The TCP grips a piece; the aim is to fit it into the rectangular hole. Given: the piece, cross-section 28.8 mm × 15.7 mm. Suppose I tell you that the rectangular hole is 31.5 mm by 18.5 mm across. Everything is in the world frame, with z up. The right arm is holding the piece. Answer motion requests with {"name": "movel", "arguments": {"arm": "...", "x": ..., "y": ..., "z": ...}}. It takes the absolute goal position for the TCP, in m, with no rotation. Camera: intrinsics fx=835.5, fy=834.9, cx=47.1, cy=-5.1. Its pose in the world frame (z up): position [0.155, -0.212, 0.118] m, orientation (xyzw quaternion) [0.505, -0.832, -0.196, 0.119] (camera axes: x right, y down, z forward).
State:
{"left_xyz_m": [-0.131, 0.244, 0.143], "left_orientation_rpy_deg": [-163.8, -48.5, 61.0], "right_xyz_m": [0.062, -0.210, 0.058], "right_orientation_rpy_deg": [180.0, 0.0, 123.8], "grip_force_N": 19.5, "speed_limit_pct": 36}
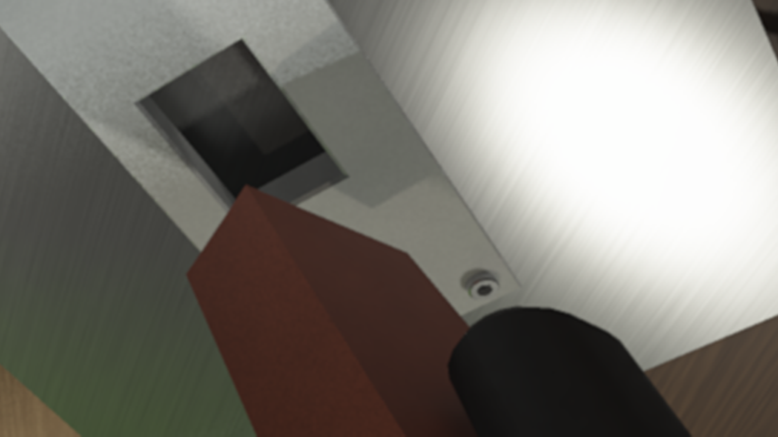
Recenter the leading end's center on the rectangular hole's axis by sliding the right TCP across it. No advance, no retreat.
{"name": "movel", "arguments": {"arm": "right", "x": 0.071, "y": -0.209, "z": 0.058}}
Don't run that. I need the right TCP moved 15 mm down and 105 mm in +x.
{"name": "movel", "arguments": {"arm": "right", "x": 0.167, "y": -0.210, "z": 0.043}}
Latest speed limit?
36%
